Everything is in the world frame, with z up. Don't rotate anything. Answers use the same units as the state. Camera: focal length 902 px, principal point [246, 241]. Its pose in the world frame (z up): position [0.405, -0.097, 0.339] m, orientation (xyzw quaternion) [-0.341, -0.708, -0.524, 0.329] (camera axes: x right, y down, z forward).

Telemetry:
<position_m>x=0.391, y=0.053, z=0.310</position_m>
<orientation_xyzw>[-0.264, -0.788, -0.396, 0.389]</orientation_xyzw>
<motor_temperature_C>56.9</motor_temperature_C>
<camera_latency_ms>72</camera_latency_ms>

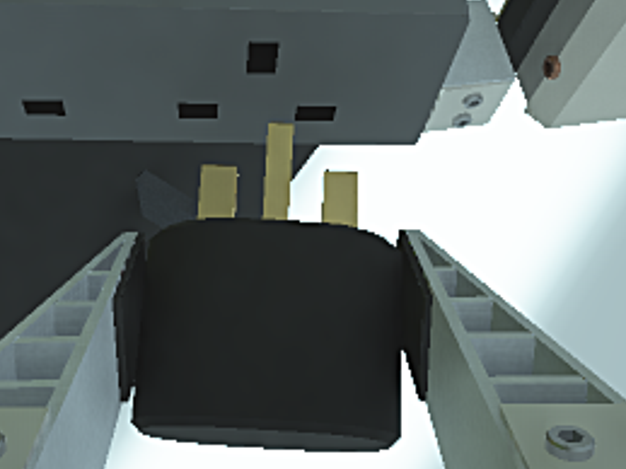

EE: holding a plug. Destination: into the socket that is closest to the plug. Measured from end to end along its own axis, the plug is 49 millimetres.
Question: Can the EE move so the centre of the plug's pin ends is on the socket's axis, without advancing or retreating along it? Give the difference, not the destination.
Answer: x=0.002, y=-0.001, z=-0.003
